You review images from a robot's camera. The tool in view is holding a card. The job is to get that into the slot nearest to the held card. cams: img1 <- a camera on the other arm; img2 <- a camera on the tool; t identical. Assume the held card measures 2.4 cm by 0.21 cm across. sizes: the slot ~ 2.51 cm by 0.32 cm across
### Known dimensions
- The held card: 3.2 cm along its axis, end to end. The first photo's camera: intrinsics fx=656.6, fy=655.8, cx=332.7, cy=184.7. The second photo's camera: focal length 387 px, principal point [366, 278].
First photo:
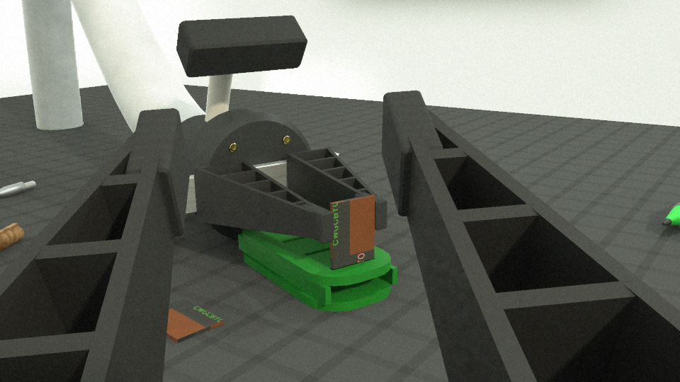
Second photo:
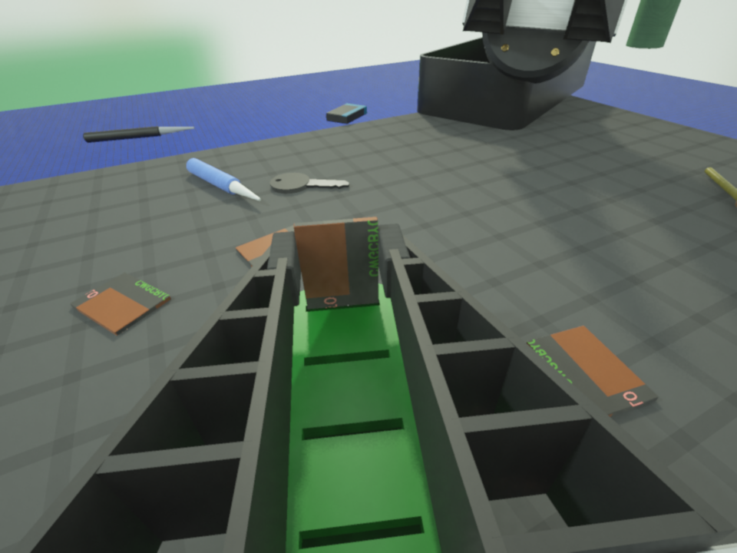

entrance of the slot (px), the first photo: [352, 263]
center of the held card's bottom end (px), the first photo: [352, 263]
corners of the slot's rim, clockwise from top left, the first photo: [328, 268], [371, 256], [375, 258], [332, 270]
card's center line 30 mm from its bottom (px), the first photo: [352, 203]
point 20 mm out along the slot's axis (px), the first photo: [352, 223]
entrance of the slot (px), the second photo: [342, 305]
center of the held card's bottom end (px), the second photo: [343, 304]
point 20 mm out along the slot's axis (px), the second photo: [338, 257]
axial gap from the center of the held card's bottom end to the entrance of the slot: 0 mm
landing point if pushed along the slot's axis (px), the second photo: [343, 304]
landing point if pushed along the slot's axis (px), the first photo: [352, 263]

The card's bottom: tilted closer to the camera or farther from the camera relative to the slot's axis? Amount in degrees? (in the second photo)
0.0 degrees
